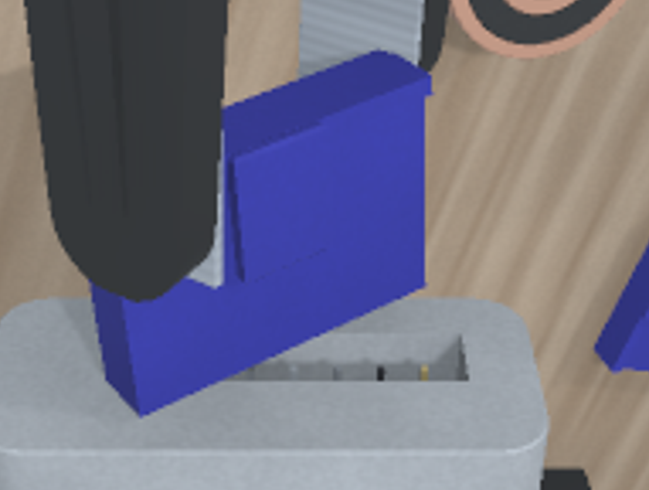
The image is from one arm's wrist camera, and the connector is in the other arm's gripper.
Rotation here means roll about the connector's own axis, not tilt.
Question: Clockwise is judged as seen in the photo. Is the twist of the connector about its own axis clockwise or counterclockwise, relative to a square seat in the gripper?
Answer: Clockwise
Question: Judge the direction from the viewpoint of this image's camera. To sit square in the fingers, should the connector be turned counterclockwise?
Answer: Yes
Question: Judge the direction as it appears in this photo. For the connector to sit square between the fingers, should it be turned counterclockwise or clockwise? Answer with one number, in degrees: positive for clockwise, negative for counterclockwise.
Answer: -25
